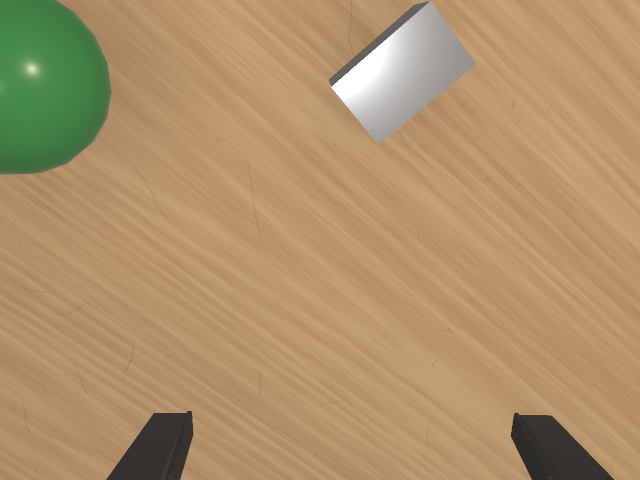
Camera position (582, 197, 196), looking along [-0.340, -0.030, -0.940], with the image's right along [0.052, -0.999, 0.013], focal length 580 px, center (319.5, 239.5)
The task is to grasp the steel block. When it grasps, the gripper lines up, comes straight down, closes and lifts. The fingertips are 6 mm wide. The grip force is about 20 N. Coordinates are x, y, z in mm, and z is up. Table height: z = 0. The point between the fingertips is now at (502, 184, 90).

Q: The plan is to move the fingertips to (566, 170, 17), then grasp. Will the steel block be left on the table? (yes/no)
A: no
